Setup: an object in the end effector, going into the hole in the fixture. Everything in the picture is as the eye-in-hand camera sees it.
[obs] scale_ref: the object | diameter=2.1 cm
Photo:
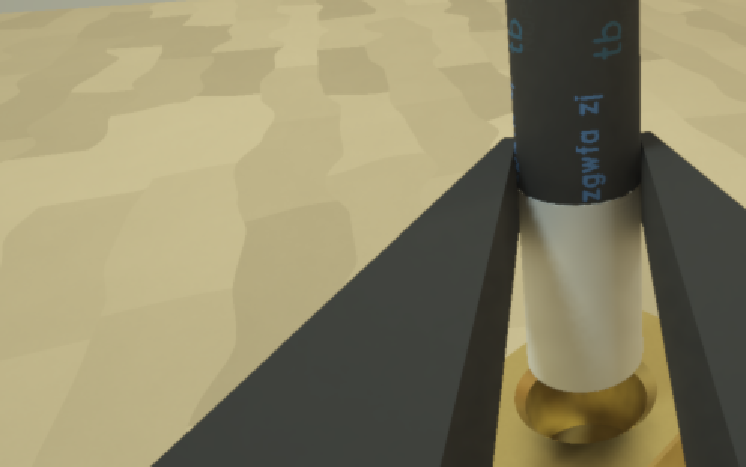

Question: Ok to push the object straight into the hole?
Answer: Yes. It's lined up and straight, so guide it straight in.
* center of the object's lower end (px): (585, 354)
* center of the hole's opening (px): (586, 390)
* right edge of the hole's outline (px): (646, 385)
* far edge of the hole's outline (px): (585, 351)
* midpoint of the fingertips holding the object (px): (579, 170)
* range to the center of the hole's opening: 15.2 cm
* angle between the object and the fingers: 89 deg
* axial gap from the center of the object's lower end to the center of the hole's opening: 8.1 mm
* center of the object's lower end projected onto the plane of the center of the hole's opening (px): (586, 391)
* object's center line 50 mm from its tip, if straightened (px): (576, 95)
